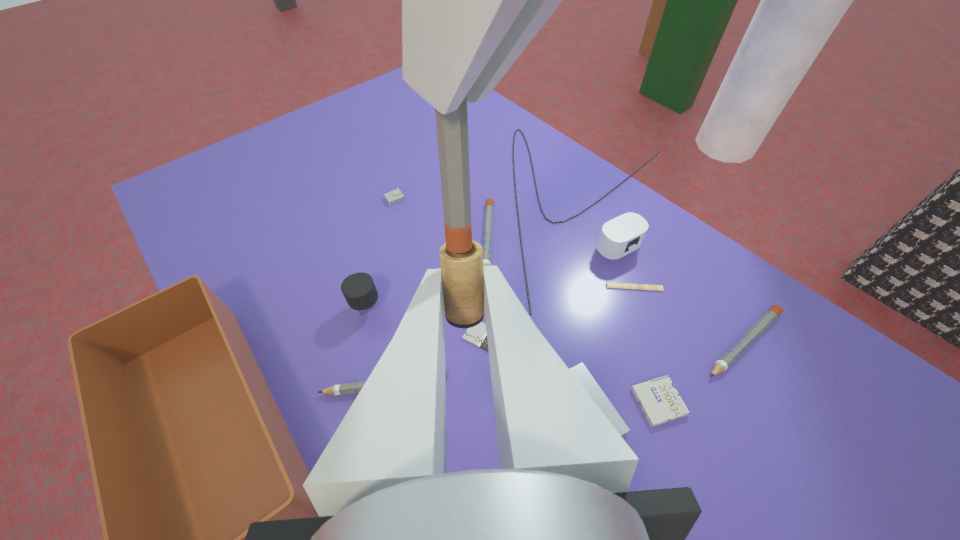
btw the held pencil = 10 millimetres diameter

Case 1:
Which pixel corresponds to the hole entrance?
(460, 249)
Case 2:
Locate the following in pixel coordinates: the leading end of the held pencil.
(459, 248)
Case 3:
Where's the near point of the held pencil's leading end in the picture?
(459, 253)
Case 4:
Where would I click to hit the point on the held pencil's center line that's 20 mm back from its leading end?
(456, 200)
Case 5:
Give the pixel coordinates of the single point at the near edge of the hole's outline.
(461, 257)
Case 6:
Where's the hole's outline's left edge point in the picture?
(445, 249)
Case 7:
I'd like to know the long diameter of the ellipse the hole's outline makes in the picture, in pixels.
30
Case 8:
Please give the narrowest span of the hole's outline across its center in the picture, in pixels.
16
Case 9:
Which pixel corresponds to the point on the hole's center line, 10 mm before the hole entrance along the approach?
(459, 226)
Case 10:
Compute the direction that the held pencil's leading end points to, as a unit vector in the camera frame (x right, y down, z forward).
[0.02, 0.81, 0.58]
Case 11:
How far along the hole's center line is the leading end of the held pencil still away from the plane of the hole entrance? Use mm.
0.2 mm
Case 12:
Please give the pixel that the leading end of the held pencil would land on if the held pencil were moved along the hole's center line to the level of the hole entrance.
(459, 248)
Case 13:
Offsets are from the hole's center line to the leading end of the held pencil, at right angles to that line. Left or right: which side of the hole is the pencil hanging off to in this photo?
left
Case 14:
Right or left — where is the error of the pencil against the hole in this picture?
Left
